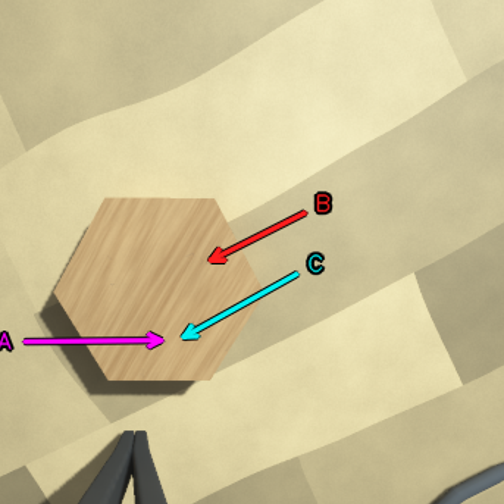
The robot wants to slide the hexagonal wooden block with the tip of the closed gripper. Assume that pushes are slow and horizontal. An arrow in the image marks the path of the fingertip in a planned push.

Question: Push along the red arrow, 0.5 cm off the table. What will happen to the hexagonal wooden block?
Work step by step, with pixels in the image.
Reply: The push goes from (304, 213) to (211, 260).
In the image, it goes mostly left.
The center of mass is at (159, 291).
The push's line passes through the center of mass.
Pushing left, through the center of mass, slides it with almost no turn.
Answer: It slides along with almost no turn.
